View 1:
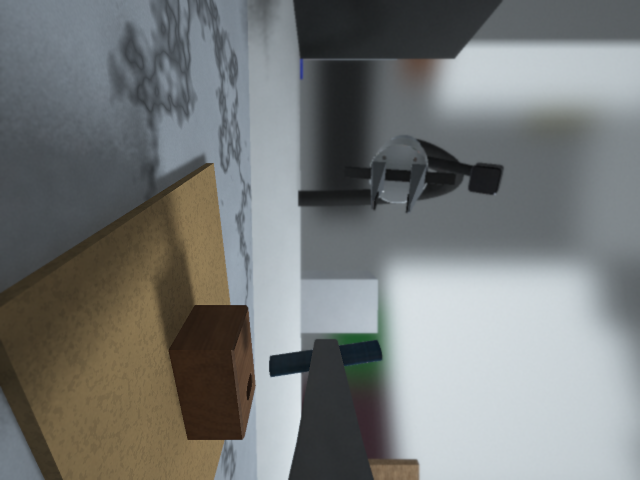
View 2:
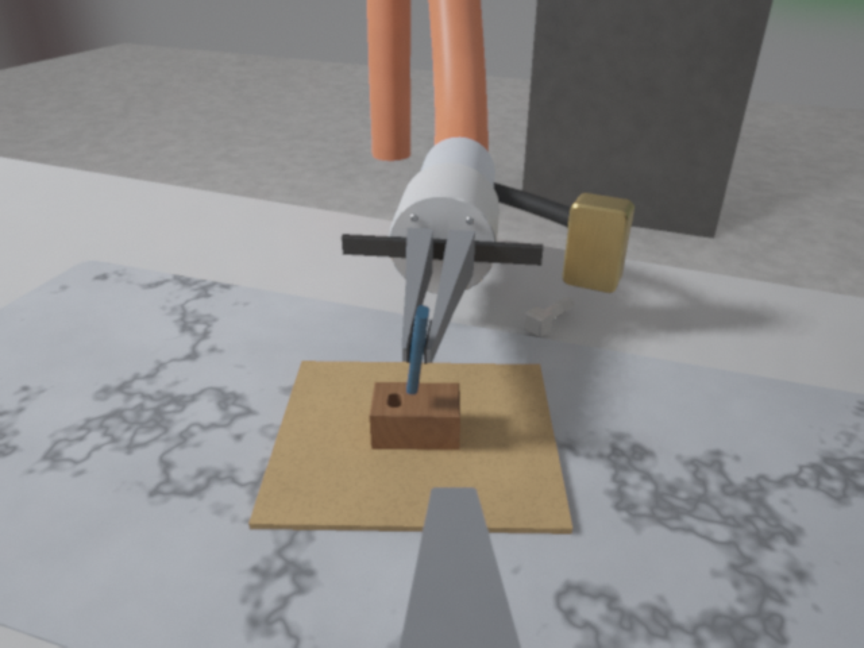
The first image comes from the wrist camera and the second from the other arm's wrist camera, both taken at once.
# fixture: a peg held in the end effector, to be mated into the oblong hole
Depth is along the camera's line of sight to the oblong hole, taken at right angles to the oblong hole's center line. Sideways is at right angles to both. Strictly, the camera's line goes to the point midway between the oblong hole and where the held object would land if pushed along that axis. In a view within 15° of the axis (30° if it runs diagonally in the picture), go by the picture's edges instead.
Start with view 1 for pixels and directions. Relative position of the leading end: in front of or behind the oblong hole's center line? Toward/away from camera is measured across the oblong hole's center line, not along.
In front
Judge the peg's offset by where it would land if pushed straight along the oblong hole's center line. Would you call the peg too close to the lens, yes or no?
Yes
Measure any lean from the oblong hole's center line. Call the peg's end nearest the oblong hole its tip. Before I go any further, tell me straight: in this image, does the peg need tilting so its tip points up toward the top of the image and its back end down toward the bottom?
Yes
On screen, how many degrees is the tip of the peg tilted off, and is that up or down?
8°, down
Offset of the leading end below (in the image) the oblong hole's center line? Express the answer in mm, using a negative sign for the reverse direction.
-7.8
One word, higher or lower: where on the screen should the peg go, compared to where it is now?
lower
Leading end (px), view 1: (270,366)
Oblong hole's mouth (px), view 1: (249,385)
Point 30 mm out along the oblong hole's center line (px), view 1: (319,385)
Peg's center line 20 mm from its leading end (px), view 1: (317,359)
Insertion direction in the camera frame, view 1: [-1.00, 0.00, 0.00]
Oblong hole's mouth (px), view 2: (395,400)
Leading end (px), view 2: (412,388)
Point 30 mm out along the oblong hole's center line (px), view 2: (393,351)
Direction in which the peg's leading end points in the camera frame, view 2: [-0.13, 0.79, 0.60]
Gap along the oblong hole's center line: 9.2 mm
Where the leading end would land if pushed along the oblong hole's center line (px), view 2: (412,402)
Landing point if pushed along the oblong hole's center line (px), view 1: (248,366)
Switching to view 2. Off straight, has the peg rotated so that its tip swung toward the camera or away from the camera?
Away from the camera
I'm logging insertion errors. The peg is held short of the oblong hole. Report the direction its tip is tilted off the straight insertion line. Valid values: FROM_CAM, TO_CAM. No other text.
FROM_CAM
